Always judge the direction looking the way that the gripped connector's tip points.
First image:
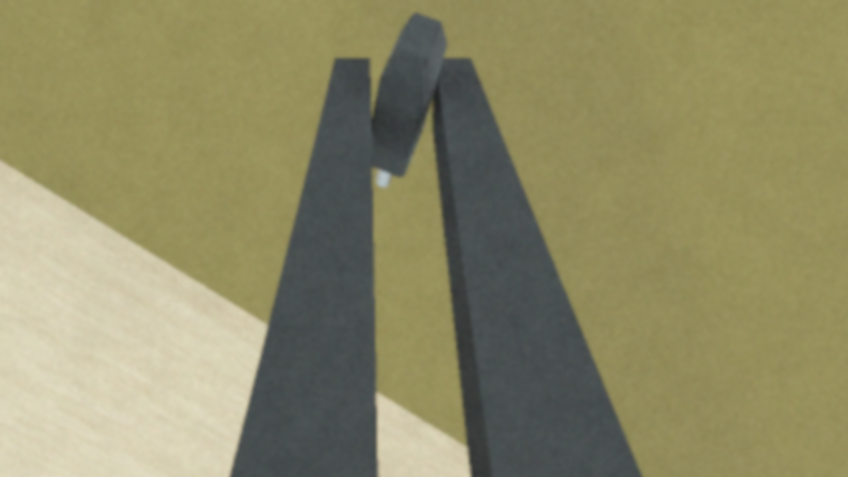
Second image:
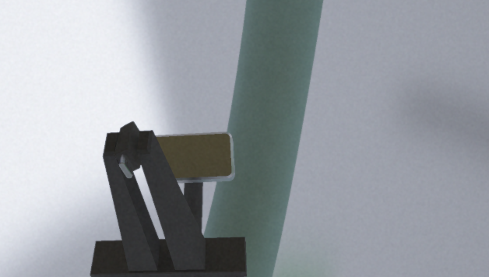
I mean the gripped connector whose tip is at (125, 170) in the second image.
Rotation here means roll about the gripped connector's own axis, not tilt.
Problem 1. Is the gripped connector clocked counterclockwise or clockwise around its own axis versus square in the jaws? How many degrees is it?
21° clockwise
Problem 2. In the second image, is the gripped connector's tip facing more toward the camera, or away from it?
toward
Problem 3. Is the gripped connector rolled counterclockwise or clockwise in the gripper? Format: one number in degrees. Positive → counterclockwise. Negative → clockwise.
-21
